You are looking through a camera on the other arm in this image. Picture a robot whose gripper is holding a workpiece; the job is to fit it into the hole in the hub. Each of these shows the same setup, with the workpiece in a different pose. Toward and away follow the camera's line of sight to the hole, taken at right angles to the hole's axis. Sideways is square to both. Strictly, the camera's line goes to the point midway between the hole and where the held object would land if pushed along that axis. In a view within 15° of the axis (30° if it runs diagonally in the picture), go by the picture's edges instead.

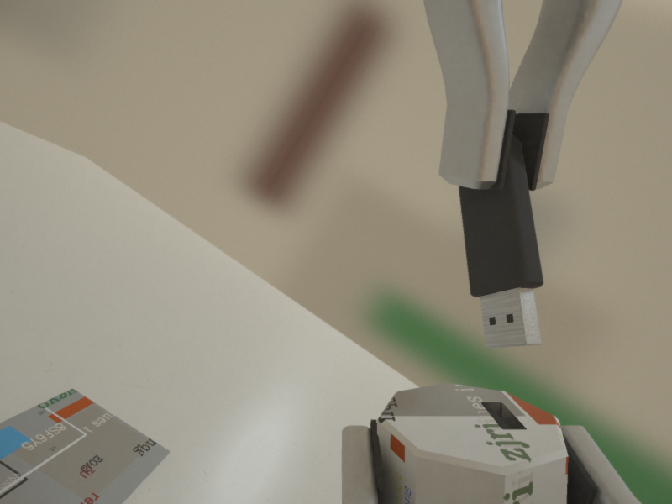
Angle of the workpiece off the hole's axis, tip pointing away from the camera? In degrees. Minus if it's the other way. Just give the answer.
-17.2

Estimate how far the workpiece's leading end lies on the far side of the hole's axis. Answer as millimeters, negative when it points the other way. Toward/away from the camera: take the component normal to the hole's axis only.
5
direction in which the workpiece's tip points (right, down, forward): [0.02, 0.96, -0.26]

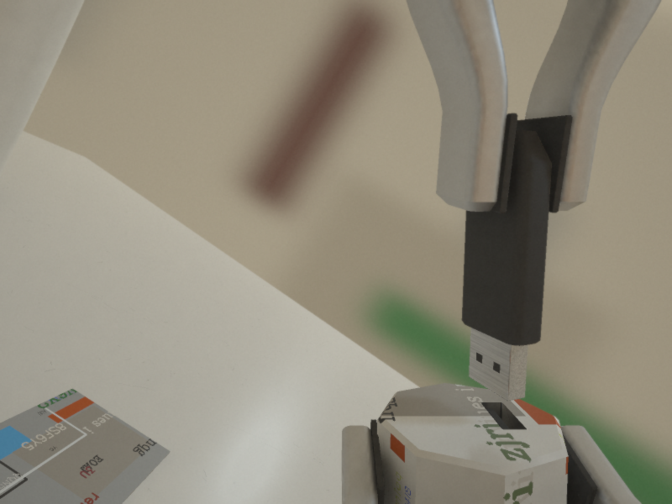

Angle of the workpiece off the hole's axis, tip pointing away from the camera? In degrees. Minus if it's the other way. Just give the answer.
3.3

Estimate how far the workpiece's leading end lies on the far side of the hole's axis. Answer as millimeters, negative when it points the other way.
0
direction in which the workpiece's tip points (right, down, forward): [0.00, 0.99, 0.13]

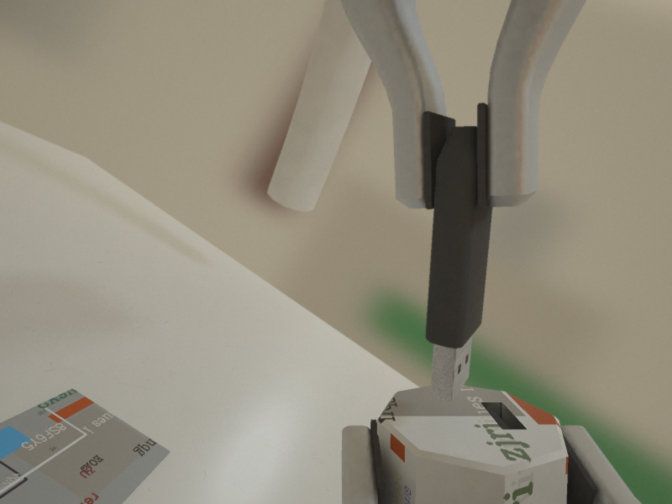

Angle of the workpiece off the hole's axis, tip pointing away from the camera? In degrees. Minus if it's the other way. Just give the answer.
7.0

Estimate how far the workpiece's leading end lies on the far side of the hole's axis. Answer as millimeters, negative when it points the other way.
-4
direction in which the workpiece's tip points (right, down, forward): [-0.02, 0.98, 0.20]

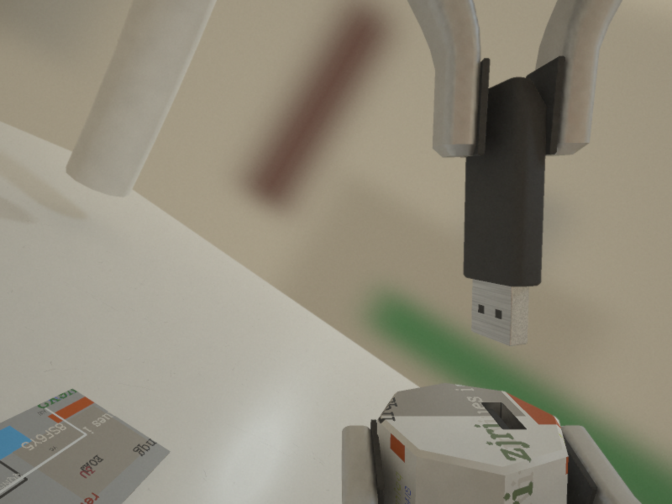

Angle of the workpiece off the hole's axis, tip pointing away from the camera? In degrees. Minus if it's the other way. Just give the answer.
0.0

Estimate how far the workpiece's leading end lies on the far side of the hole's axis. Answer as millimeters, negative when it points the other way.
1
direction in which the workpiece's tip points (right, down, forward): [0.00, 1.00, 0.07]

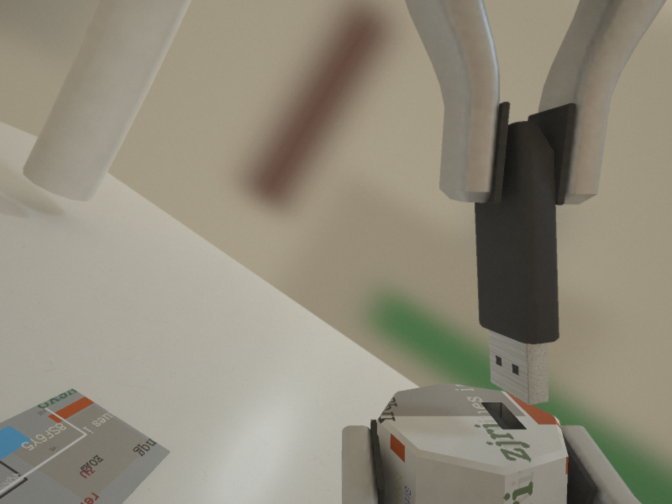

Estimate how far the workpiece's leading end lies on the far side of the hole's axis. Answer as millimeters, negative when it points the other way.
-3
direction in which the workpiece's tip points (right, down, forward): [0.06, 1.00, 0.06]

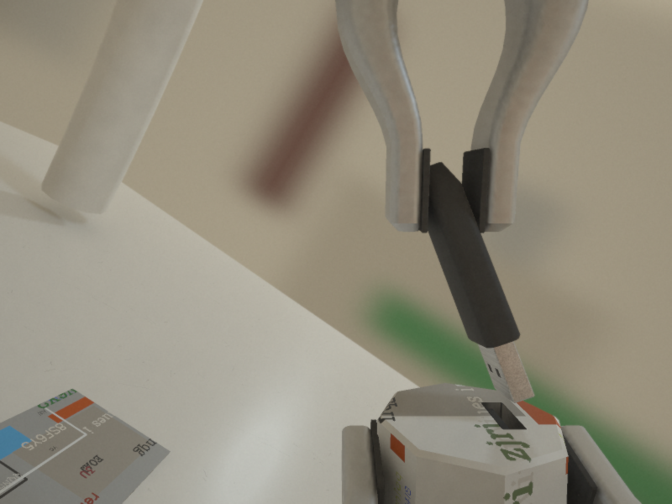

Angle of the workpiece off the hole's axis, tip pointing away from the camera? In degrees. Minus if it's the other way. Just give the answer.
-1.5

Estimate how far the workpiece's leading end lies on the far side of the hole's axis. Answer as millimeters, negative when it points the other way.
3
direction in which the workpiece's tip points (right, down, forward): [0.33, 0.94, -0.10]

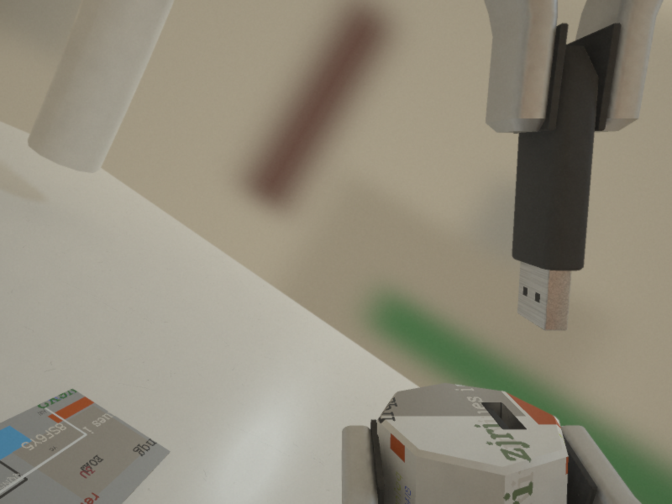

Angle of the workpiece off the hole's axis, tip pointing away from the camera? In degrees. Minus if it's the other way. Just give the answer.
3.3
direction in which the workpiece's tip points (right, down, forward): [0.00, 0.99, 0.13]

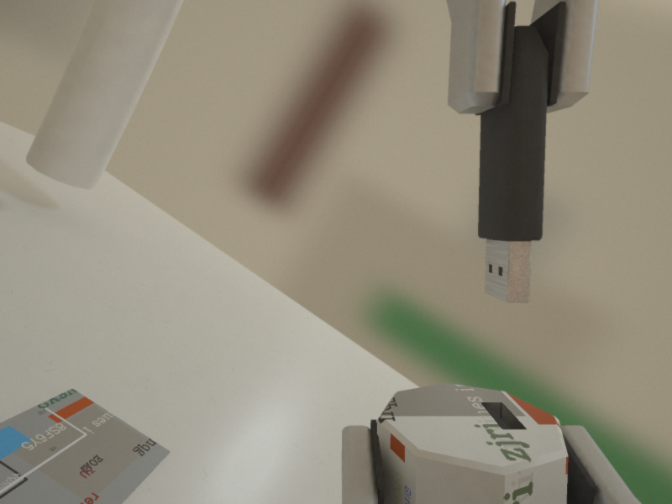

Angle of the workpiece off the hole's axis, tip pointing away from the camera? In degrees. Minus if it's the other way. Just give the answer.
0.0

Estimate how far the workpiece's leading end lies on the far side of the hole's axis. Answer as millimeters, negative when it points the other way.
0
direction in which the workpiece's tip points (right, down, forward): [0.00, 1.00, 0.07]
